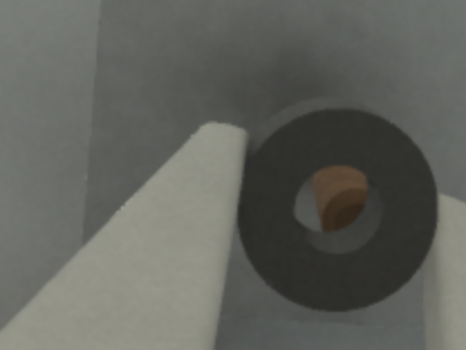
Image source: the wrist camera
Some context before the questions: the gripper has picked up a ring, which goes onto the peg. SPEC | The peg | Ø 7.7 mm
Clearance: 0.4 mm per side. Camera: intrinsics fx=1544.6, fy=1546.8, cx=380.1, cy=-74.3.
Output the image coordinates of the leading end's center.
x=327, y=191
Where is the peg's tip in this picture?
x=356, y=224
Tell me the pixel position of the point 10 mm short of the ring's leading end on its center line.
x=336, y=206
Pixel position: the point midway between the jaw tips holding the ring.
x=334, y=182
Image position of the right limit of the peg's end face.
x=377, y=224
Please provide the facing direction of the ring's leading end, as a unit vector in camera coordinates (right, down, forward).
[-0.12, 0.02, 0.99]
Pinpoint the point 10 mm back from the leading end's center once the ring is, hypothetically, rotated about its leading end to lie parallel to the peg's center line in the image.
x=332, y=208
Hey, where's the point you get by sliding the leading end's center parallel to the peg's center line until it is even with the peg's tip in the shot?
x=322, y=174
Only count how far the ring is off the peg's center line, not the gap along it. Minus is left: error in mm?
-3.8 mm
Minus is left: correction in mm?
3.8 mm
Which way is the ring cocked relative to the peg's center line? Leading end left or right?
Left
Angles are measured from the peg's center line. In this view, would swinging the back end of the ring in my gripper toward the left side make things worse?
No
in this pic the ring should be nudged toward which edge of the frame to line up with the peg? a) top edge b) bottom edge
b
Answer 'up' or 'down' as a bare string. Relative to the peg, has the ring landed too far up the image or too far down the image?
up
